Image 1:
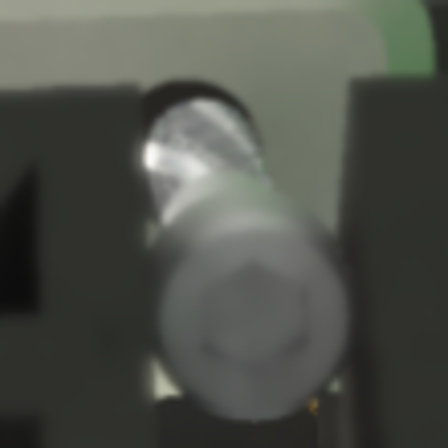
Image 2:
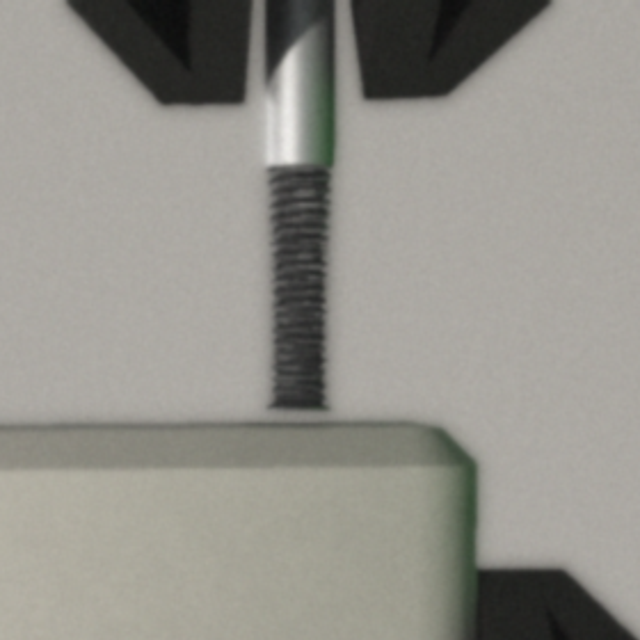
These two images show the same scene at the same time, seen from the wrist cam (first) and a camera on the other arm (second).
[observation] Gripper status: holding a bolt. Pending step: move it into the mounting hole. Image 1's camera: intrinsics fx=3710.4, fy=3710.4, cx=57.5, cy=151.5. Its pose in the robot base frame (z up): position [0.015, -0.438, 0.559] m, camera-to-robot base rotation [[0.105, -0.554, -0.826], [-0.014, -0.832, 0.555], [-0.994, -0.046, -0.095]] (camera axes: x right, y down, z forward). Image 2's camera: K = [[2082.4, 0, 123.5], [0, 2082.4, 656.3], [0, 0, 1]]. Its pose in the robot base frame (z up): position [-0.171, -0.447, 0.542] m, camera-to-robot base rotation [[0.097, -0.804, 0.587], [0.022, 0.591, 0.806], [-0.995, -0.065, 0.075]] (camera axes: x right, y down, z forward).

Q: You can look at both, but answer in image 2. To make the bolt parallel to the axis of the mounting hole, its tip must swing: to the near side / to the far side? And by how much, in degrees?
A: 0 degrees

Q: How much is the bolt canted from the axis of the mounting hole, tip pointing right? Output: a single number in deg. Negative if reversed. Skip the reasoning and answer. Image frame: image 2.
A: 0

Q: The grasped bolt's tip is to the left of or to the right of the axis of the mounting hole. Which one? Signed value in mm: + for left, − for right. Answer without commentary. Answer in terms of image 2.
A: -0.5

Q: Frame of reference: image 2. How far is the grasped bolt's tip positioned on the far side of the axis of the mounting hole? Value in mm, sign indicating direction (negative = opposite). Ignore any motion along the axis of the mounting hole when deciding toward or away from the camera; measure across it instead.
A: 0.2

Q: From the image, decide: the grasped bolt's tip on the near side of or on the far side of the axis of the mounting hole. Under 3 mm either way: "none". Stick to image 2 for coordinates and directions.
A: none

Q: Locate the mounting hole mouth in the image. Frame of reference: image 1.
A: [185, 154]

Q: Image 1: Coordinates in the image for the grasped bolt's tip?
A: [200, 152]

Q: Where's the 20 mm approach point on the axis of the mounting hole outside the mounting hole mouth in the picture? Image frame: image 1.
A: [223, 278]

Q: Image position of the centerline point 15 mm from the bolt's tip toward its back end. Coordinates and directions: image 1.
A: [229, 241]

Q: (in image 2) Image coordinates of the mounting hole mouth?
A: [289, 423]

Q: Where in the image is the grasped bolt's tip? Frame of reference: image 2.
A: [298, 412]

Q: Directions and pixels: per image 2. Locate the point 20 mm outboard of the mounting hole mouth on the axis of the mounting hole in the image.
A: [291, 39]

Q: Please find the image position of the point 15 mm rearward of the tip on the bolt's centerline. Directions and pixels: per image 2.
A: [299, 125]

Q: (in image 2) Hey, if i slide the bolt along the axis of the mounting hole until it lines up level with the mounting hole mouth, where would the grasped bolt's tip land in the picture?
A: [298, 423]

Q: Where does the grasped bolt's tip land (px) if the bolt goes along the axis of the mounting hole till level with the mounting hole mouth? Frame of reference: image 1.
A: [199, 149]
